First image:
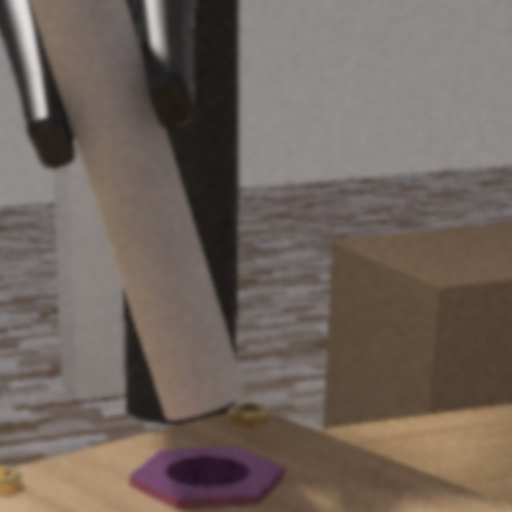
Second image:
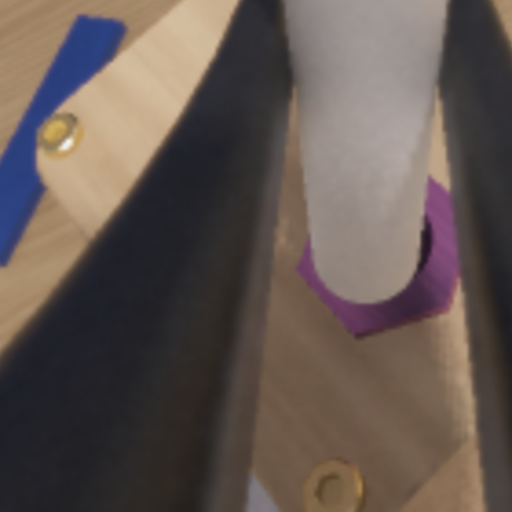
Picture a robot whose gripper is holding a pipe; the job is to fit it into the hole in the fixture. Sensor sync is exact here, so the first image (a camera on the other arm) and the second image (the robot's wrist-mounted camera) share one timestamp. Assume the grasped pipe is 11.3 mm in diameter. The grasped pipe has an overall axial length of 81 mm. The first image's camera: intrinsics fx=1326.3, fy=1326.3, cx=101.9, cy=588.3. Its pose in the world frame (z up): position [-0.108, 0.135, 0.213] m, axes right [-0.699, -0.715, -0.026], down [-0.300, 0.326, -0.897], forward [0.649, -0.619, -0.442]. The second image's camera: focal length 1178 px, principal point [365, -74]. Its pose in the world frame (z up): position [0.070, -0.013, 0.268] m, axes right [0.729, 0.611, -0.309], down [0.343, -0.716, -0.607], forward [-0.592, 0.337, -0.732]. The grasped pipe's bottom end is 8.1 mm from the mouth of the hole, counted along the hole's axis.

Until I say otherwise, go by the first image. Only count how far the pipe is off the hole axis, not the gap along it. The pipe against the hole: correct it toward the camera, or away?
toward the camera

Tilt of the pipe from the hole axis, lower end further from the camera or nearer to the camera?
Nearer

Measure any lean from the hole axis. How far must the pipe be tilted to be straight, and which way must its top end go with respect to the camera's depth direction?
6 degrees, top end toward the camera

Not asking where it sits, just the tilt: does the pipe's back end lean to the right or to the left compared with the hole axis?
Left
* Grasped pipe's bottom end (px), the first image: [205, 404]
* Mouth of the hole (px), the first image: [207, 471]
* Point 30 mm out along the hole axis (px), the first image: [209, 249]
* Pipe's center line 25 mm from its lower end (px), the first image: [148, 224]
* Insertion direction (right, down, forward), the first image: [0.03, 0.90, 0.44]
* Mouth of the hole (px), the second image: [383, 242]
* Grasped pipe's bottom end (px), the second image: [365, 249]
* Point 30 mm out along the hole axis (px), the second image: [289, 113]
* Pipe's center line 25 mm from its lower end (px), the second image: [365, 154]
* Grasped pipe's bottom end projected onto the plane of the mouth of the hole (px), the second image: [388, 279]
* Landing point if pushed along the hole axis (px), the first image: [204, 459]

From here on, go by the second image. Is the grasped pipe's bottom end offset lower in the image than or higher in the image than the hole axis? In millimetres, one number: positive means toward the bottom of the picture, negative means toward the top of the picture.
4.4

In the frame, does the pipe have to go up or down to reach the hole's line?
It has to go up in the frame.
